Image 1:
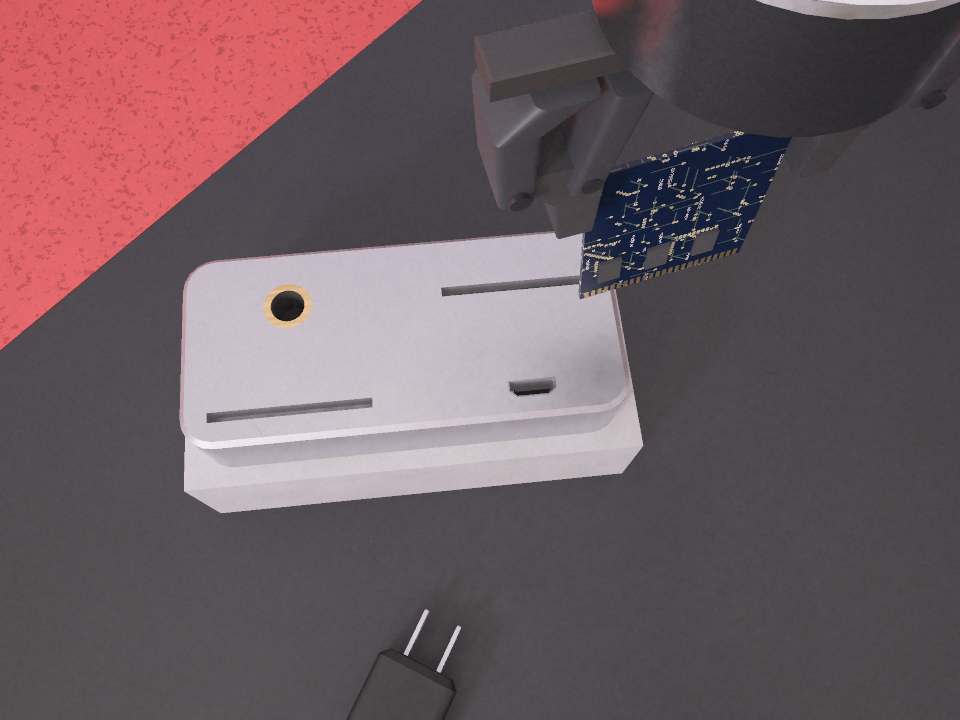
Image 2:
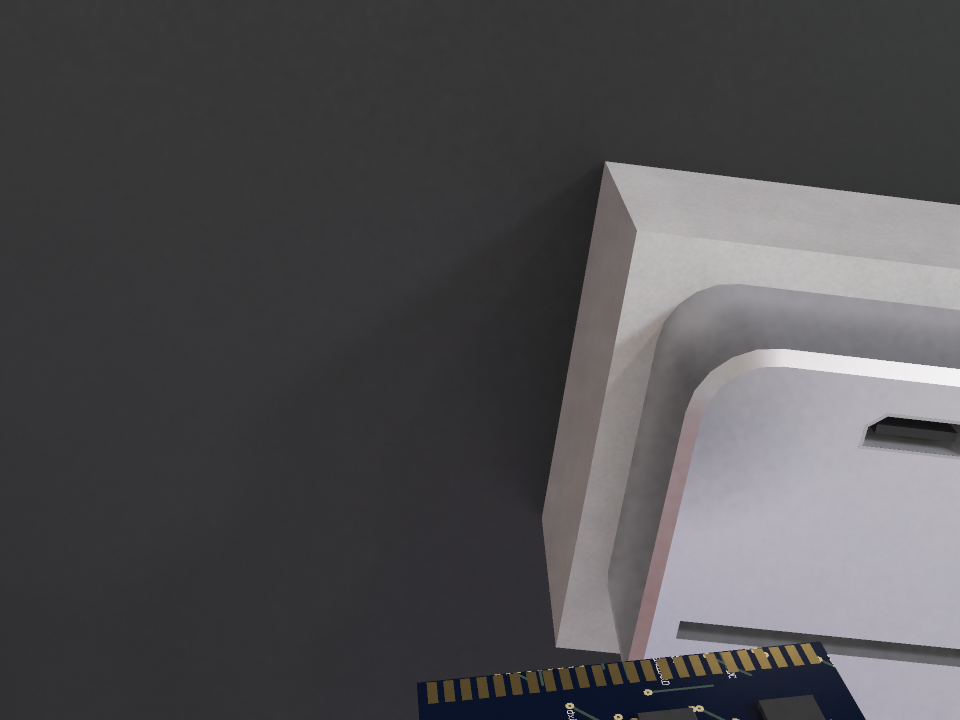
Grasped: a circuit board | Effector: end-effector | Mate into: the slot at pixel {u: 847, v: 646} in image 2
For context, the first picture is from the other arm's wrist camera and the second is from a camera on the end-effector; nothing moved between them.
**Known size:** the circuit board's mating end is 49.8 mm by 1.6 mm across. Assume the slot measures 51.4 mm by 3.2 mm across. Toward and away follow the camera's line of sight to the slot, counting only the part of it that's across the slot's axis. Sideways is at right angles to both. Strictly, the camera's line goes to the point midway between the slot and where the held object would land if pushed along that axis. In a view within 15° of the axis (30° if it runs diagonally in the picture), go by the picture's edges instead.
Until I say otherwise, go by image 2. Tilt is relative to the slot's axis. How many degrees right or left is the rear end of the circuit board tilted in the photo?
5° right.
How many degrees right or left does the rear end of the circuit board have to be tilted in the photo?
5° left.
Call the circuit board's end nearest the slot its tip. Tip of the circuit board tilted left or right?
Left
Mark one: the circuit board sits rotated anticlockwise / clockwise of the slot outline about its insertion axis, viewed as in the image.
anticlockwise
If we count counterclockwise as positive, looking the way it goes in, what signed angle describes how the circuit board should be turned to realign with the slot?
-10°
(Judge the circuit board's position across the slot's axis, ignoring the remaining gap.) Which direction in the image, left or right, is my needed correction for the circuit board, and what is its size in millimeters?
Right, 29.3 mm
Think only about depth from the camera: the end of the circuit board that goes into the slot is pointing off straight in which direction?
Toward the camera
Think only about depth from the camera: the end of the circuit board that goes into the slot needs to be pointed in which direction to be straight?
Away from the camera
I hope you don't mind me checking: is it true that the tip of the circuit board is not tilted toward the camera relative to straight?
No
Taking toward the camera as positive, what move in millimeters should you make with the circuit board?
-28.9 mm
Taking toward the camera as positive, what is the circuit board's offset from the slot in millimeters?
28.9 mm
